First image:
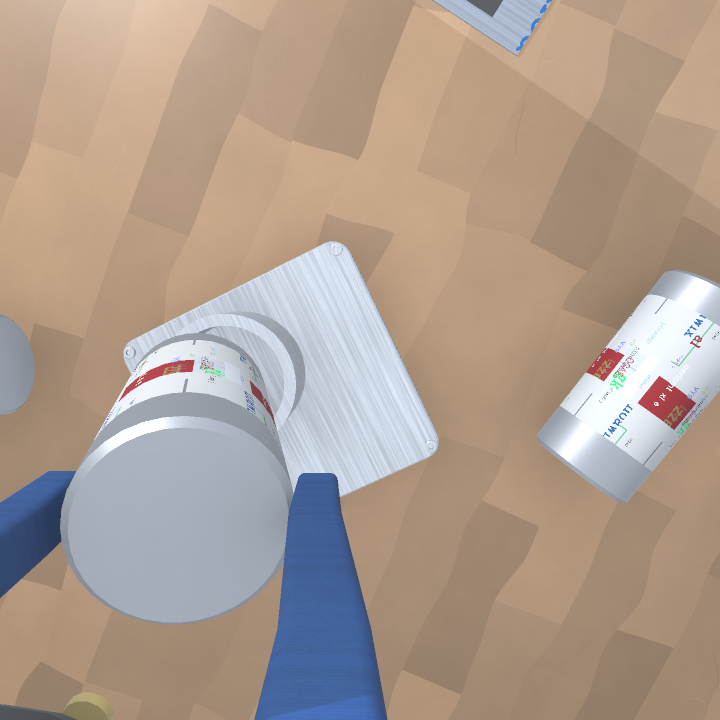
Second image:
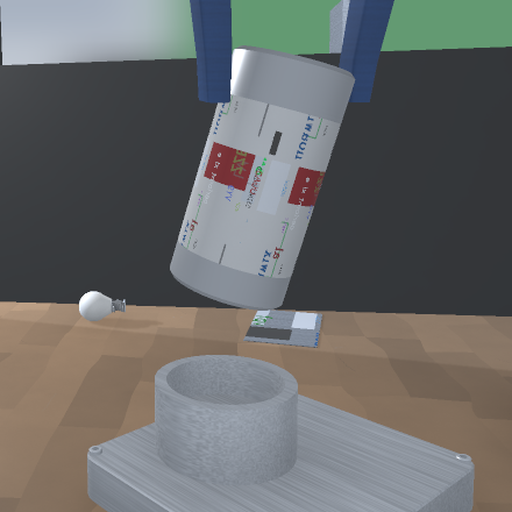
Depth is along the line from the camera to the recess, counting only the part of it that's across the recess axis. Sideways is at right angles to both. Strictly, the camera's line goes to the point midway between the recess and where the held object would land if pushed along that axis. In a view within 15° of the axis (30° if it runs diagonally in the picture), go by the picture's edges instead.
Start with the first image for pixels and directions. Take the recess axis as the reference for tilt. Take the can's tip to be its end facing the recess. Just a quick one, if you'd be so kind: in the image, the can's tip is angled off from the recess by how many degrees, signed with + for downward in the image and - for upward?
-13°
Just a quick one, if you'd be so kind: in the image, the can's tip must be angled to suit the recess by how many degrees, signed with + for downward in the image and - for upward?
+13°
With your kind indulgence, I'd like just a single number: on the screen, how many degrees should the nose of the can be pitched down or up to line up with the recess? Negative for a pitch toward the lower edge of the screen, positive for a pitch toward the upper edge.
-13°
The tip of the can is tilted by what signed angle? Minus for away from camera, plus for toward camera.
-10°
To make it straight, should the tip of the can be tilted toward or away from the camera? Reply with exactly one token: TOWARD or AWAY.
TOWARD
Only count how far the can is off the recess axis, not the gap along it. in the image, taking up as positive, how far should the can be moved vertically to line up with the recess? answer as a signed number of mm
-0.9 mm
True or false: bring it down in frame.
True
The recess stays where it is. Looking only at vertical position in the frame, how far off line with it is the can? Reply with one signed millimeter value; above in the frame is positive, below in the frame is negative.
+0.9 mm
